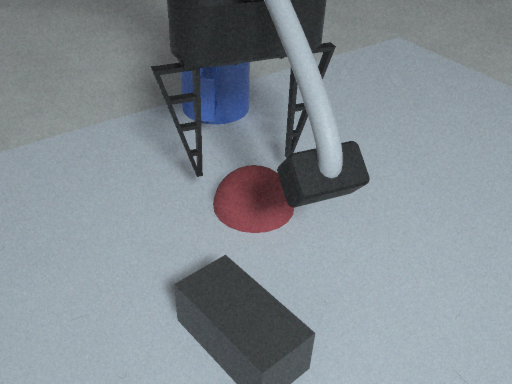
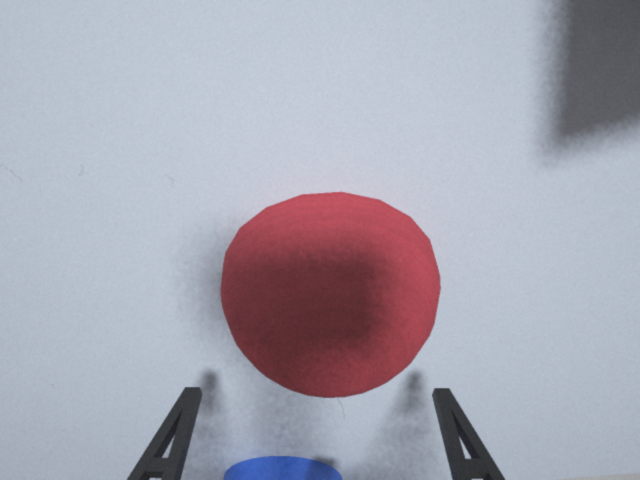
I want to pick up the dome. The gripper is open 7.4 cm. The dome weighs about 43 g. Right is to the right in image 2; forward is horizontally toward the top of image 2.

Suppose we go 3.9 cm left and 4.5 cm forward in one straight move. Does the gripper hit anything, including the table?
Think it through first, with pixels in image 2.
Path of the gripper's tip: (317, 391) to (156, 292)
Height above the table: 1.9 cm to 1.9 cm
After 1.8 cm, a finger hits the dome at (404, 363).
Answer: Yes.
